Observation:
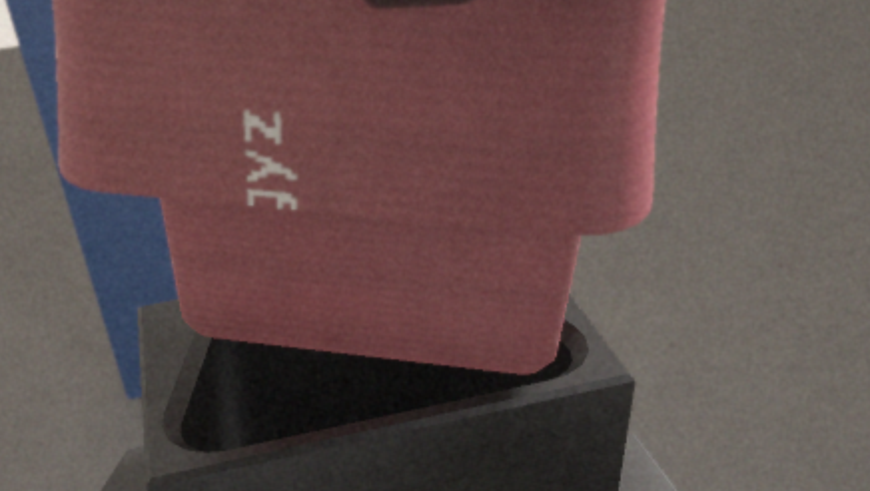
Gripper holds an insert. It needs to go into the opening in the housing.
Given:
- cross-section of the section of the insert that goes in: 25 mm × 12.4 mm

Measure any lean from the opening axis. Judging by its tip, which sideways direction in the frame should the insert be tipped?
Right
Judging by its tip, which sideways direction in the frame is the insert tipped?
Left
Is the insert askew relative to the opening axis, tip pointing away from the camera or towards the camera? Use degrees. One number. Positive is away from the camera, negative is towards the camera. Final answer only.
+4
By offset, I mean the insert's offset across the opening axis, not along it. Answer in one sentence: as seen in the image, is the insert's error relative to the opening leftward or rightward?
Its error is rightward.
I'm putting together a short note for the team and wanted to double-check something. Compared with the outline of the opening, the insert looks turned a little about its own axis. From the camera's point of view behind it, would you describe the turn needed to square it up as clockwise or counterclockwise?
Counterclockwise
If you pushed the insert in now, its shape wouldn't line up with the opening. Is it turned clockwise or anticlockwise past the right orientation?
It's turned clockwise past it.
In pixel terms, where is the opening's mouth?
(361,336)
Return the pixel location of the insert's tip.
(374,298)
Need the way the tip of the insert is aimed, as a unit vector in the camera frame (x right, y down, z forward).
[0.03, 0.73, 0.68]
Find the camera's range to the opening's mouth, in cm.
6.4 cm
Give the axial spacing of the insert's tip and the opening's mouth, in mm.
3.1 mm
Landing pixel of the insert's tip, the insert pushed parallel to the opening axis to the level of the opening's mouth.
(377,333)
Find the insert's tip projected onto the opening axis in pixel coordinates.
(357,302)
